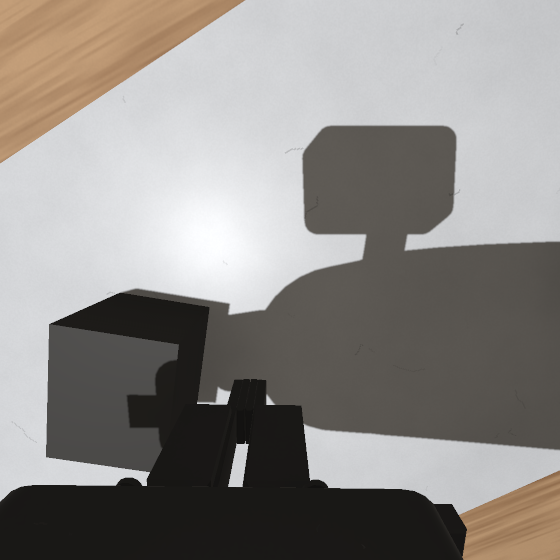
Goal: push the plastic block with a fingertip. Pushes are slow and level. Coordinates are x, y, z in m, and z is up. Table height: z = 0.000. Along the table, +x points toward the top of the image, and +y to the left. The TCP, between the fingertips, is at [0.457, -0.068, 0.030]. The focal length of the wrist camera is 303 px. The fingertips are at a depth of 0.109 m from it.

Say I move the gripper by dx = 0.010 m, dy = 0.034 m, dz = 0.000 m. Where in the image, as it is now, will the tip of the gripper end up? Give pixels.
[155, 369]

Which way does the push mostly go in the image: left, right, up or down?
left

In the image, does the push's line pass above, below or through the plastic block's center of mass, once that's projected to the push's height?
Above it

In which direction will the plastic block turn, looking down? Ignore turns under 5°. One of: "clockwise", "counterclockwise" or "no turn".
counterclockwise

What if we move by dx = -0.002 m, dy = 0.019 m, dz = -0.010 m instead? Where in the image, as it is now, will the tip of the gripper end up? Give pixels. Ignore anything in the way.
[205, 386]

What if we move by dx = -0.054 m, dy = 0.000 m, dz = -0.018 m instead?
[256, 481]

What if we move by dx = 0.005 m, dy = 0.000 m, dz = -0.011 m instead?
[253, 367]
